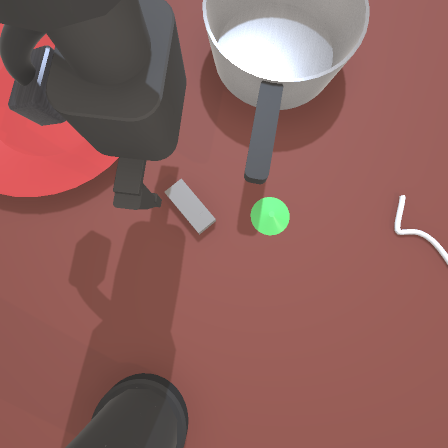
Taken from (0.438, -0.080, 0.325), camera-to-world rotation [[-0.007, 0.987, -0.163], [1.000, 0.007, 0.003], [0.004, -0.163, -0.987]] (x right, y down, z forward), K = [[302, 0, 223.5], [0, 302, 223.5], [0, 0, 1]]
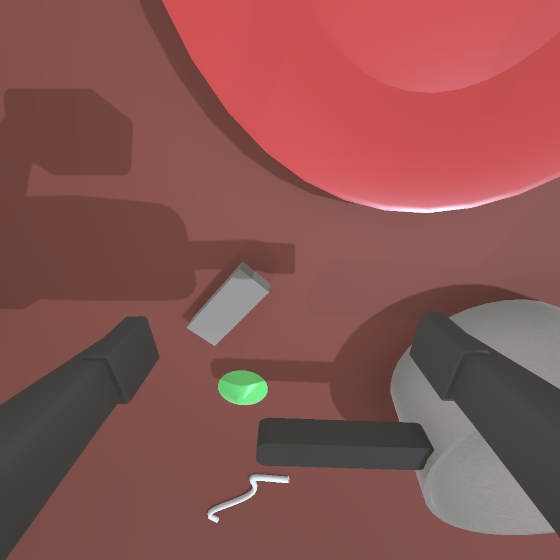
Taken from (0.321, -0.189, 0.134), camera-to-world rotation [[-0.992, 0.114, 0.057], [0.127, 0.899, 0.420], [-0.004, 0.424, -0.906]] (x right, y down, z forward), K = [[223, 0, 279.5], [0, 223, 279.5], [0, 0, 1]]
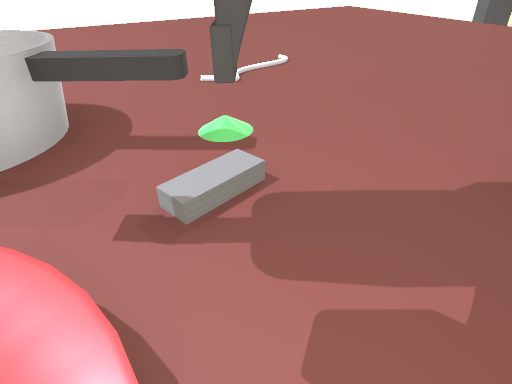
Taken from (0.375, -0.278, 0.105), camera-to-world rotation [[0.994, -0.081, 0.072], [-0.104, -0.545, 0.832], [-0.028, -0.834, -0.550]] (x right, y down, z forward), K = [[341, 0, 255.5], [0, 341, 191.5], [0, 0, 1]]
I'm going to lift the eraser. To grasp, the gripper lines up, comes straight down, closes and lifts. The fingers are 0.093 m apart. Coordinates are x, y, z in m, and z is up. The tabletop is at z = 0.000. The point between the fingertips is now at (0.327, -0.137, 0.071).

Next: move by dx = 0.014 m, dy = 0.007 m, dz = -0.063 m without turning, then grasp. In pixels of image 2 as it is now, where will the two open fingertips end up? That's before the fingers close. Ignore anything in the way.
(188, 282) and (335, 280)

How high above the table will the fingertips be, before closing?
0.008 m

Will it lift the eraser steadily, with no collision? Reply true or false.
false
